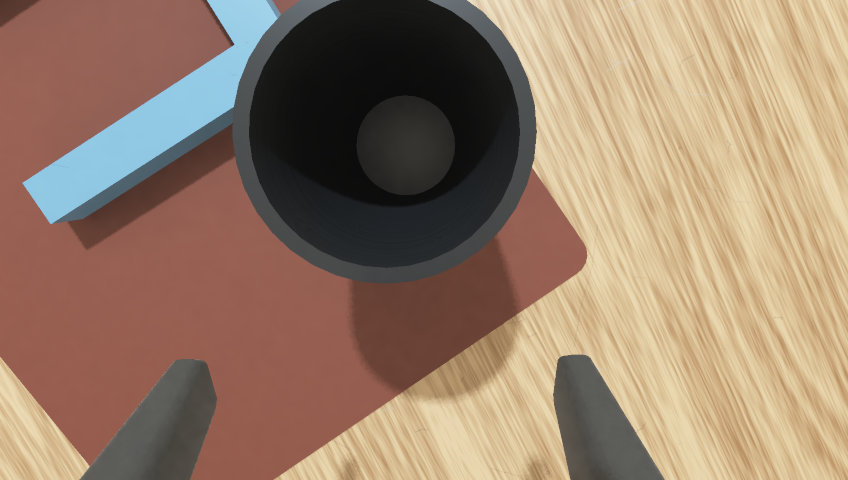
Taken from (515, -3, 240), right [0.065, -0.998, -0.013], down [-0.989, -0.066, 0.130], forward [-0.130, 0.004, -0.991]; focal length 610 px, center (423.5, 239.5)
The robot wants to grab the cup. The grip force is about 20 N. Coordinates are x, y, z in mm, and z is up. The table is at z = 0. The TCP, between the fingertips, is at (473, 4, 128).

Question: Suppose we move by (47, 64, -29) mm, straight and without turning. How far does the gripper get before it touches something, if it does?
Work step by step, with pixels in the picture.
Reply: Path of the gripper's tip: (383, 379) to (126, 118)
Height above the table: 128 mm to 99 mm
After 85 mm, a finger hits the cup at (268, 97).
Answer: About 85 mm

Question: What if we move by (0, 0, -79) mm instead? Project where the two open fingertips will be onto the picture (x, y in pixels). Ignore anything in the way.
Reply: (299, 293) and (505, 290)
